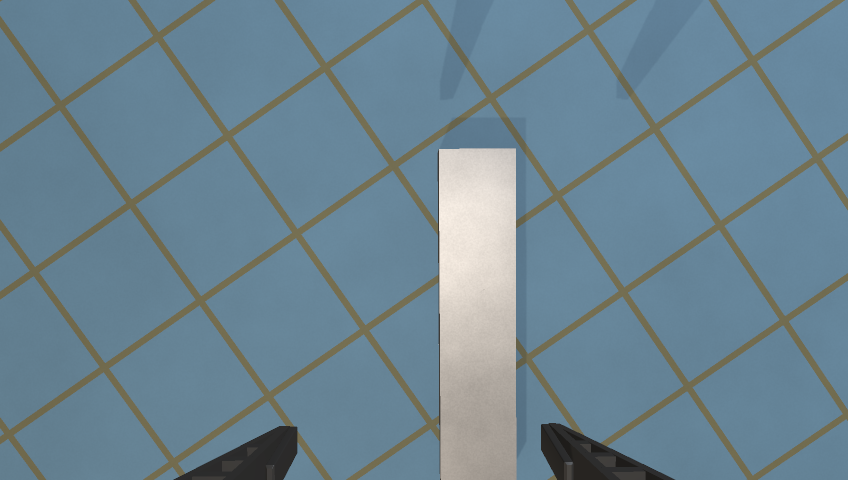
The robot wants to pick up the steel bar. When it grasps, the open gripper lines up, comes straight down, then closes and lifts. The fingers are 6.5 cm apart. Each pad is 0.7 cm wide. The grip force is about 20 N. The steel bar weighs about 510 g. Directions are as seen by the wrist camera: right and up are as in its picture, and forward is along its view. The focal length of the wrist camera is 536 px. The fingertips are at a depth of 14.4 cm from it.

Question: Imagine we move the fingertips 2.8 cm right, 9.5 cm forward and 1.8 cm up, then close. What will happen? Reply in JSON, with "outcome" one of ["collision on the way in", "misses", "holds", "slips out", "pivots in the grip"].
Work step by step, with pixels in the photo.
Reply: Open fingertips: (410, 319) and (556, 318)
Their height above the table: 0.5 cm
Way in: clear.
The fingers overlap it by 0.9 cm from their tips.
Width at the pads: 3.2 cm
Once gripped, the pads press on it head-on.
Weight: about 510 g
Center of mass: (476, 316), 0.2 cm horizontally from the middle of where it's gripped
The pads can hold that.
Answer: {"outcome": "holds"}

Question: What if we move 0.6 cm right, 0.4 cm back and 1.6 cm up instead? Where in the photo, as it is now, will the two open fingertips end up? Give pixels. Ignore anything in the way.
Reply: (317, 384) and (567, 382)

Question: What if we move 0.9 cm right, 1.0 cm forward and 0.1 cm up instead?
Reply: (337, 420) and (563, 418)
